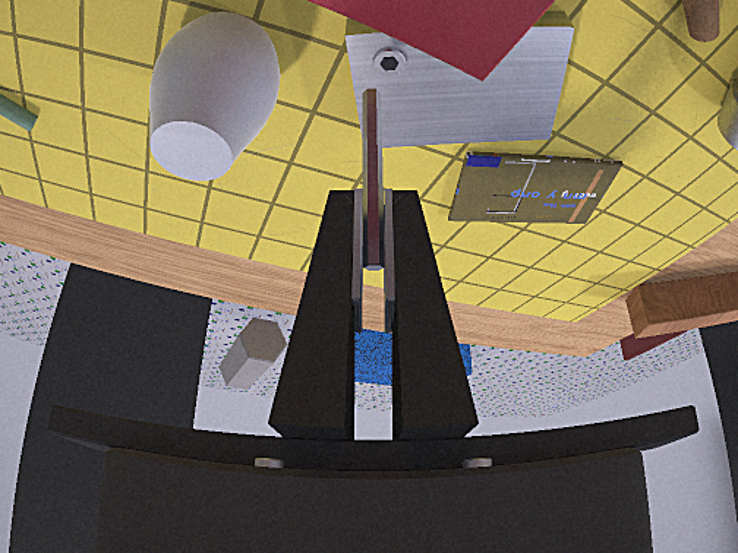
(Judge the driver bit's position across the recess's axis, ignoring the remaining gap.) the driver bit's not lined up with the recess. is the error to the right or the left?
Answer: to the left

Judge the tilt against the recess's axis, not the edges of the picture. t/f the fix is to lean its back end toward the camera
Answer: true

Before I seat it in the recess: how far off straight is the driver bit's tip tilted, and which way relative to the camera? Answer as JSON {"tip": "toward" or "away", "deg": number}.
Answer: {"tip": "toward", "deg": 12}
